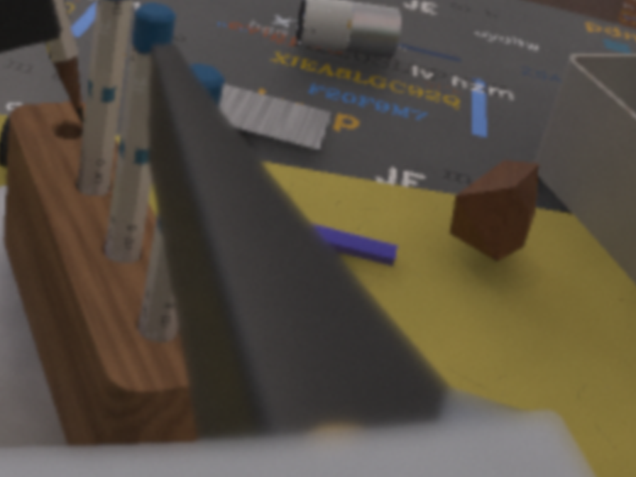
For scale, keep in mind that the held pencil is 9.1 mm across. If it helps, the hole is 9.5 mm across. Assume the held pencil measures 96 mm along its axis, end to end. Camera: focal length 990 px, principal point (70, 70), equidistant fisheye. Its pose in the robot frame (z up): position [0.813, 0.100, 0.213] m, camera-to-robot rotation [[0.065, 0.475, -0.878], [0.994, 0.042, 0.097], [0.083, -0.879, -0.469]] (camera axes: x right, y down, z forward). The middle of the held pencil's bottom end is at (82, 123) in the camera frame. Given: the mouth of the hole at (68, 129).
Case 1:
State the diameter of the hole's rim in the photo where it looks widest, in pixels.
32 px
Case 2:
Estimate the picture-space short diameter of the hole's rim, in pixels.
16 px
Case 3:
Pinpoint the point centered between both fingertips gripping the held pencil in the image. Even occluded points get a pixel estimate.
(59, 5)
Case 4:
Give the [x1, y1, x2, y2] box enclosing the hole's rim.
[52, 121, 83, 138]
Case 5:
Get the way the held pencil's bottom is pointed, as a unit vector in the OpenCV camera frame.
[0.26, 0.92, 0.28]
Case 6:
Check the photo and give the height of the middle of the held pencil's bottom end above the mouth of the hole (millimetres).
3.8 mm
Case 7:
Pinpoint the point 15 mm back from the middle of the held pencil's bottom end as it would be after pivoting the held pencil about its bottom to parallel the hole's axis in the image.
(87, 79)
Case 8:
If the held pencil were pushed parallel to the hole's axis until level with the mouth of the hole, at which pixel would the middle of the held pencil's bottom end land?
(81, 134)
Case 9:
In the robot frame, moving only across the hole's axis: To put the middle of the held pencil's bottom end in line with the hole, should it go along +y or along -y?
-y
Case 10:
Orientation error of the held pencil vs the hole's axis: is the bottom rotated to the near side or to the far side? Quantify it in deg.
near side, 10°
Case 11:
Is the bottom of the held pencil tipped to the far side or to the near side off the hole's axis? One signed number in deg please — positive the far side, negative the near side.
-10
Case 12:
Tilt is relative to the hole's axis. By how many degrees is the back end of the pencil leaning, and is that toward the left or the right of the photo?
20°, toward the left.
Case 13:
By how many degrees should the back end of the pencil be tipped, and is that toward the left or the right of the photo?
20°, toward the right.
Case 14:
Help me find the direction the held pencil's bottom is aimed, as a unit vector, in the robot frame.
[0.21, 0.32, -0.92]
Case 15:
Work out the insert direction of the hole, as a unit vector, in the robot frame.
[0.00, 0.00, -1.00]
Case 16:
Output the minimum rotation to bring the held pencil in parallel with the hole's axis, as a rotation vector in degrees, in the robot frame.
[-19, 12, 0]
